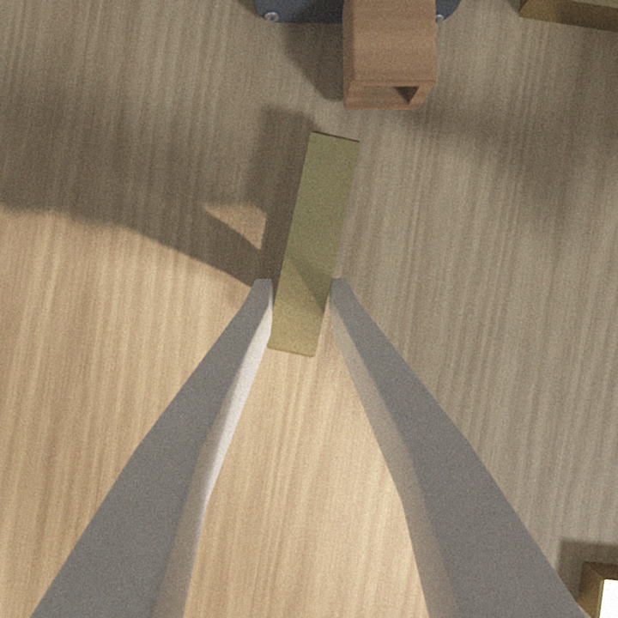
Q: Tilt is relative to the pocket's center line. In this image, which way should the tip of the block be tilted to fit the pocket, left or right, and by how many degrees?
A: Left, 12.9 degrees
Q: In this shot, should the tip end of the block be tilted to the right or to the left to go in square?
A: It should be tilted to the left.
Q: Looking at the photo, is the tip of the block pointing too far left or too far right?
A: It's pointing too far right.
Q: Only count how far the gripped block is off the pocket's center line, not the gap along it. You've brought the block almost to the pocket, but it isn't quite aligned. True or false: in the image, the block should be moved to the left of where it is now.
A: False
